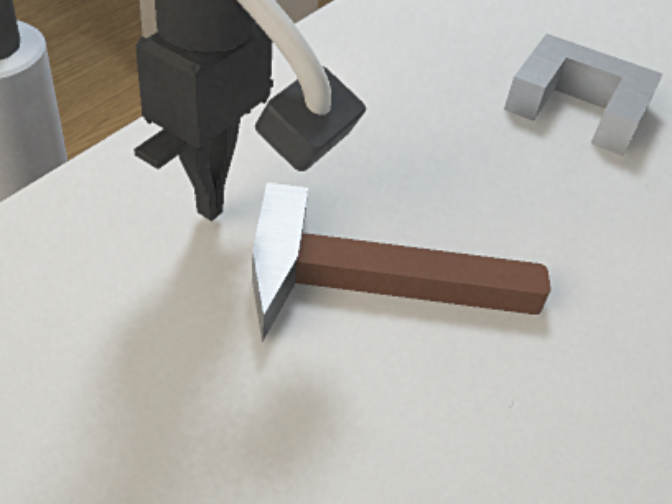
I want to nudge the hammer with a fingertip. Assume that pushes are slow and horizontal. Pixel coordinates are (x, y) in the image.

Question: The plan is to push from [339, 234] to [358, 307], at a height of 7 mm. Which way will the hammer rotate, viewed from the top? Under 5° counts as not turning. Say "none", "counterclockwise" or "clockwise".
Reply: clockwise
